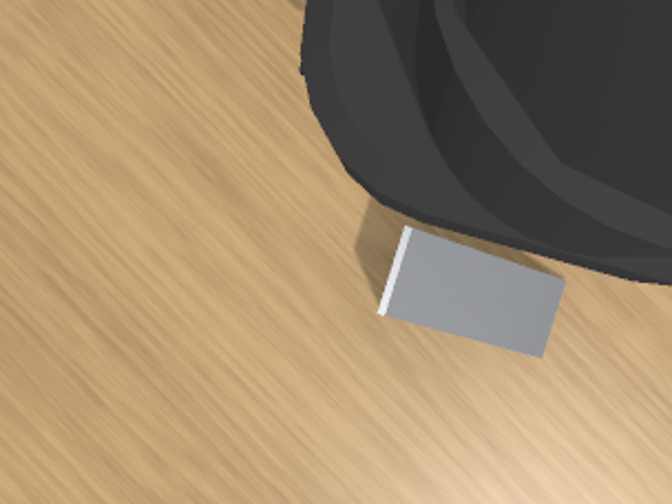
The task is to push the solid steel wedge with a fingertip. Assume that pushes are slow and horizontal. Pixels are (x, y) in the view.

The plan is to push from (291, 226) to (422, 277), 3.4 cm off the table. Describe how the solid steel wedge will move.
It slides along with almost no turn.
